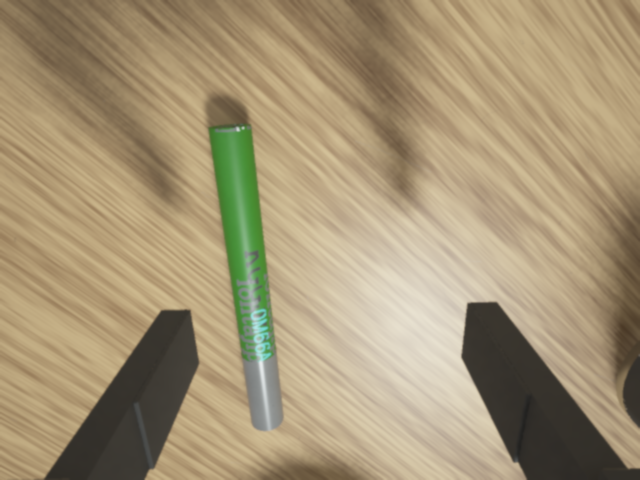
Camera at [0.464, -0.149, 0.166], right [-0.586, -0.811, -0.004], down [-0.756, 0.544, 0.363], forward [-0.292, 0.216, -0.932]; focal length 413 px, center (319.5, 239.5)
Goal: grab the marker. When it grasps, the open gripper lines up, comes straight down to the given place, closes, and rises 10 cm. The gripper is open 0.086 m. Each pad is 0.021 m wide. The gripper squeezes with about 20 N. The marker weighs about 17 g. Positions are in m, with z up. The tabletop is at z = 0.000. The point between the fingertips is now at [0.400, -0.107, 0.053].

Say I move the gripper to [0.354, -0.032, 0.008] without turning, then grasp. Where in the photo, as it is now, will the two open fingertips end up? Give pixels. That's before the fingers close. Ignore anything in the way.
[171, 422] and [344, 418]

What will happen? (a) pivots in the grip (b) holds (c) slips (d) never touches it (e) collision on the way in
b

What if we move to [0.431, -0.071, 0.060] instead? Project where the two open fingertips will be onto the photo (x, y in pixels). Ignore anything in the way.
[34, 339] and [316, 332]

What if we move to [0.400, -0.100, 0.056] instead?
[178, 351] and [447, 345]

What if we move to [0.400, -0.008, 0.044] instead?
[16, 446] and [233, 442]

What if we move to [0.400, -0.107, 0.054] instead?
[194, 338] and [464, 331]

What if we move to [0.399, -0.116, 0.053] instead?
[221, 325] and [492, 319]

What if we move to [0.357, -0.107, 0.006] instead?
[288, 342] and [476, 337]
